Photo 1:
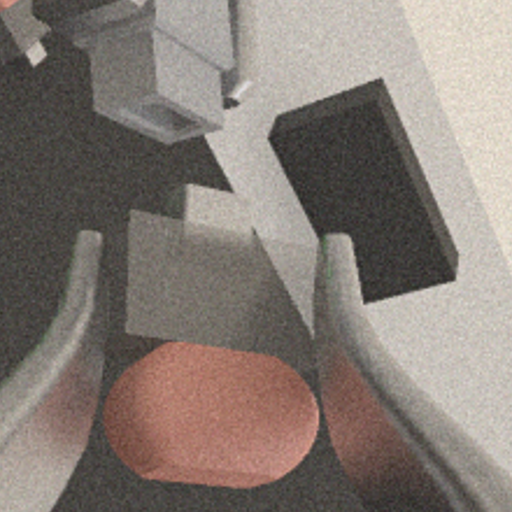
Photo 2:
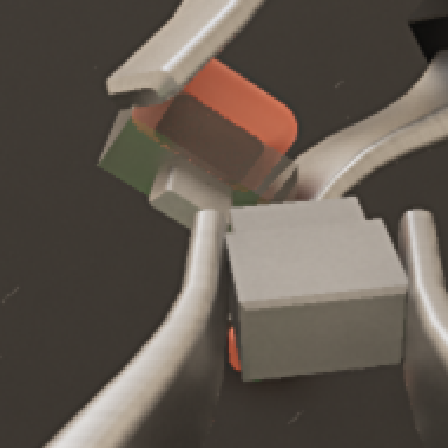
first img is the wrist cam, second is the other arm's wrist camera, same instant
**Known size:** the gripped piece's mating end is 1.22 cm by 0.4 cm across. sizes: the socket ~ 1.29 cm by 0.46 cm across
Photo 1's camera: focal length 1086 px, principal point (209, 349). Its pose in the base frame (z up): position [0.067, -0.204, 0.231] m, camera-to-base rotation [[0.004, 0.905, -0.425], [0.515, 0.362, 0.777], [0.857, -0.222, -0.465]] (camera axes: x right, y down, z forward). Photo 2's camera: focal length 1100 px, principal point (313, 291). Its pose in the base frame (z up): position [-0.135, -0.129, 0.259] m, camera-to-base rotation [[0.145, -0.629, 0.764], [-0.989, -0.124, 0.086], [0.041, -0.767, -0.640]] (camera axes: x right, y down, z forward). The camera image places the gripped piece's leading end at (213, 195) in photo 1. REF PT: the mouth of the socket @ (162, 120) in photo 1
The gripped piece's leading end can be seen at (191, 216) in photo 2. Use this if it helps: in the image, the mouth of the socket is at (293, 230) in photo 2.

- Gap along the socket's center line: 6.9 mm
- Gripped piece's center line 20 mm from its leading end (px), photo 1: (211, 337)
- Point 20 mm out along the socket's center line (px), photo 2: (272, 160)
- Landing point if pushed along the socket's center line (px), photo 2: (196, 243)
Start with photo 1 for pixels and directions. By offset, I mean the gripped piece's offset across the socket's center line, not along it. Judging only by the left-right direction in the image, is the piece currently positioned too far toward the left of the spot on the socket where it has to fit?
No
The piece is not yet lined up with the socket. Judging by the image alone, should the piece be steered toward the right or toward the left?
Toward the left
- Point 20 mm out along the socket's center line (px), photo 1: (176, 278)
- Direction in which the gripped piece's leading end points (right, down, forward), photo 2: [-0.03, 0.57, -0.82]
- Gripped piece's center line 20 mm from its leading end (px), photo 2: (207, 149)
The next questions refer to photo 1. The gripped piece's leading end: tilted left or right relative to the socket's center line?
Right
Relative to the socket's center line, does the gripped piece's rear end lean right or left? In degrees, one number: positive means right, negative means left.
-6
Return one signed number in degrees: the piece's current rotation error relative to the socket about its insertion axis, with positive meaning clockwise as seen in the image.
-35
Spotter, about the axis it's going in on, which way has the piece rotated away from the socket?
Counterclockwise
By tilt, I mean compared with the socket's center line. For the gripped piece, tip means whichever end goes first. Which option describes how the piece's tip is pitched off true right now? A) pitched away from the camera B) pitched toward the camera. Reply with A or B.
A
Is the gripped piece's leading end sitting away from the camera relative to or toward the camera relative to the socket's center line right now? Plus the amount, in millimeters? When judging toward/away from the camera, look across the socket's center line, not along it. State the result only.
12.1 mm away
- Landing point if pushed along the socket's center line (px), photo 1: (208, 146)
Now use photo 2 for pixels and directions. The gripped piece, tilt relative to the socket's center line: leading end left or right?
Left
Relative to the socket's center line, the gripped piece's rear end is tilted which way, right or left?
Right
